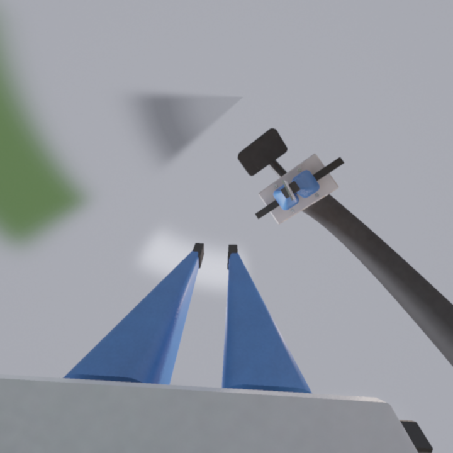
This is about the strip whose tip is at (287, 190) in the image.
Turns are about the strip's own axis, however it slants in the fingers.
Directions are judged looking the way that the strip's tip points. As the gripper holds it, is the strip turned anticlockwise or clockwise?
Anticlockwise
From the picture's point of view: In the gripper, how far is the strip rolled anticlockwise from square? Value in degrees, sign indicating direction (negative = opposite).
-7
